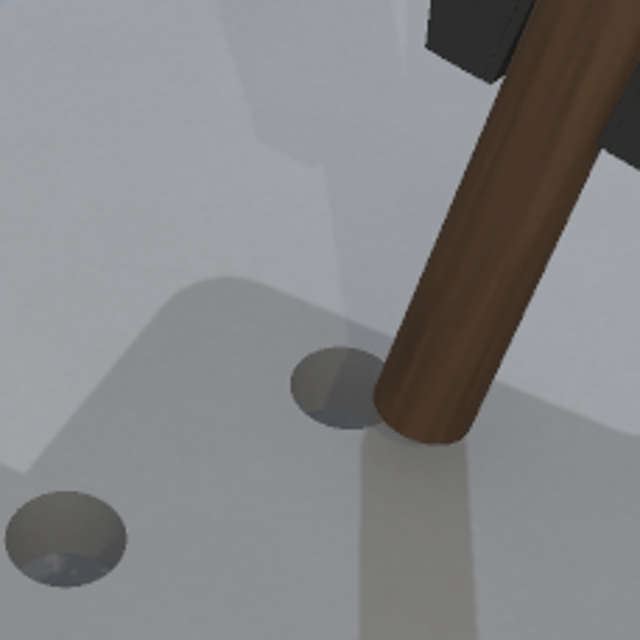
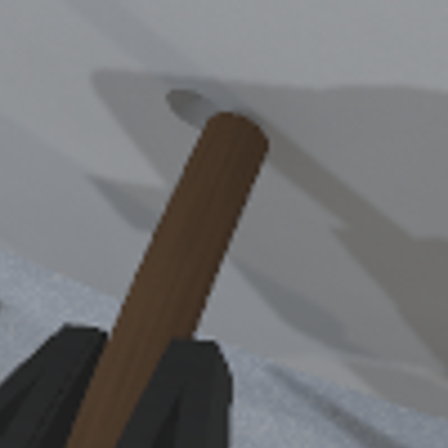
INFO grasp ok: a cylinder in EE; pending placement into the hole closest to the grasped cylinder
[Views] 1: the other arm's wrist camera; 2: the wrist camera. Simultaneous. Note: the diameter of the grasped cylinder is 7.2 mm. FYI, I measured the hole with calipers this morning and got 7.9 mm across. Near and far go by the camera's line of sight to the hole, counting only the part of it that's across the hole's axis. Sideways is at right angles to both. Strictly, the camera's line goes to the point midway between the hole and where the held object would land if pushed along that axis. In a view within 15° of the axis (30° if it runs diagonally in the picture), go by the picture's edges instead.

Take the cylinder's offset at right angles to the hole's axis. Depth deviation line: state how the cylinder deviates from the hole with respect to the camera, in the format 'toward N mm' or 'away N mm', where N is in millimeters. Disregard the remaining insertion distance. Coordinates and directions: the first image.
toward 2.4 mm

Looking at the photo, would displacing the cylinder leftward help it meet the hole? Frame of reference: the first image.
Yes

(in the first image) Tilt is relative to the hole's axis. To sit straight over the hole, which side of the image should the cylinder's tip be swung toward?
Right

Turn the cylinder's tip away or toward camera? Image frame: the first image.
away

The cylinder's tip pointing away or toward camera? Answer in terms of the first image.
toward
